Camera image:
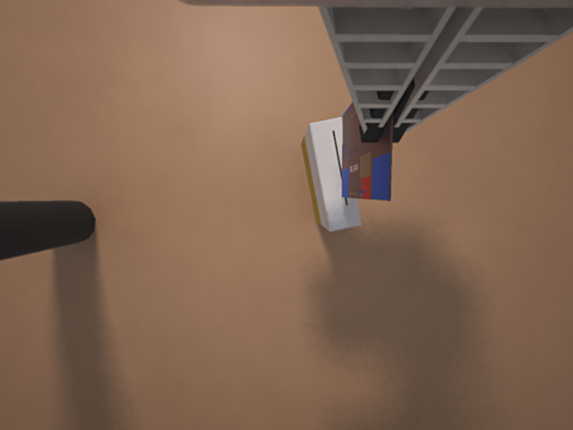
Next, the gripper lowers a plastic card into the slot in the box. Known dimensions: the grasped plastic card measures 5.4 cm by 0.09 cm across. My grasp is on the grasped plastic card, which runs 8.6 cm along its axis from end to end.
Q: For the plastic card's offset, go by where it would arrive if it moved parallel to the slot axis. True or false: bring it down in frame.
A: True
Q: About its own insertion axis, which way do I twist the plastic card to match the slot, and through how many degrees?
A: Counterclockwise, through 11 degrees.
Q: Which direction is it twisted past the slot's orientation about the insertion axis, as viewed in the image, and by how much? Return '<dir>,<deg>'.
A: clockwise,11
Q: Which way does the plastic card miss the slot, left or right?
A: left
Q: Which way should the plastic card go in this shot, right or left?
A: It should go right.
